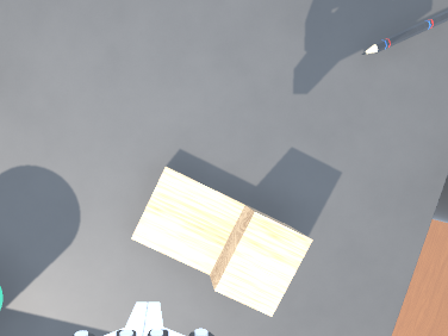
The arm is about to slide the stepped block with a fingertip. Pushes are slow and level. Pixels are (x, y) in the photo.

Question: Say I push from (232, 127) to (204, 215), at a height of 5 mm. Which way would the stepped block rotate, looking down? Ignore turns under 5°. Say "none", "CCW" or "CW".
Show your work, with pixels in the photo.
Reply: In the photo, it goes mostly down.
The center of mass is at (233, 244). Projected to the push's height, it's at (231, 240).
The push's line passes left of the center of mass.
Pushing down, left of the center of mass, turns it counterclockwise.
Answer: CCW
